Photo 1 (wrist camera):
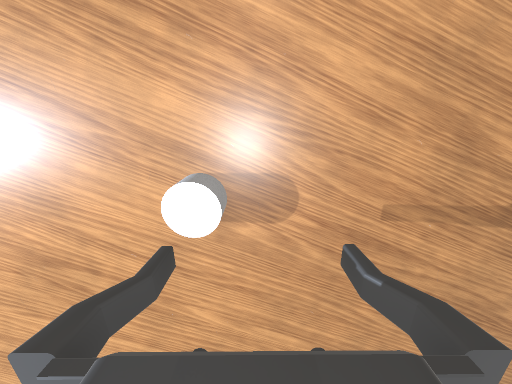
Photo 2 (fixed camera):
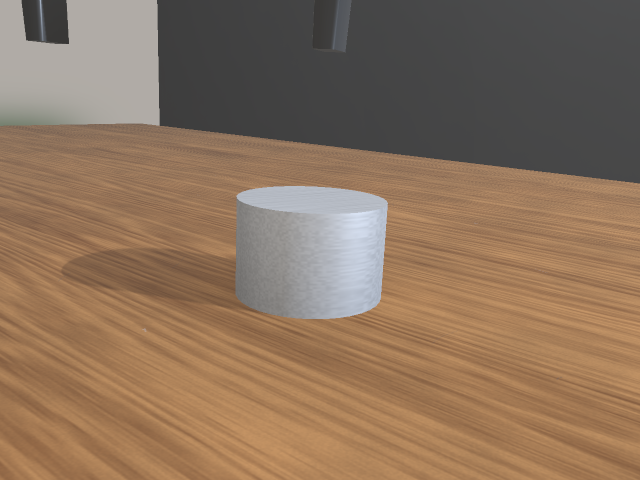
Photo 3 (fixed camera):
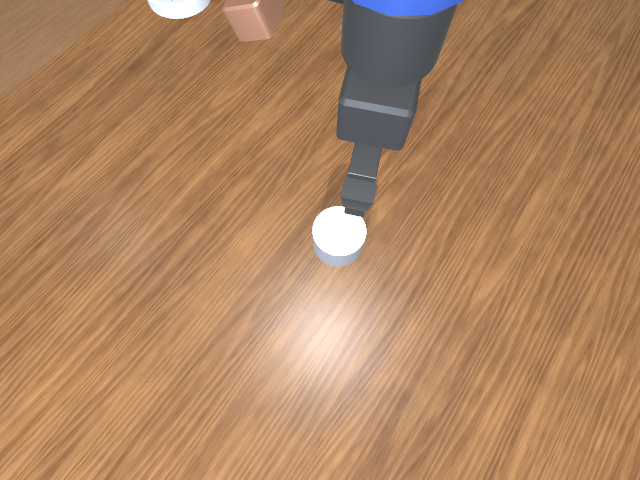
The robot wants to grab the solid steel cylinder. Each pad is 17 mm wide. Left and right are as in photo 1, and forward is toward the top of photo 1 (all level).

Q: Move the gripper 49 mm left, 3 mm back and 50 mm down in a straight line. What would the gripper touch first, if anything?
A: Nothing
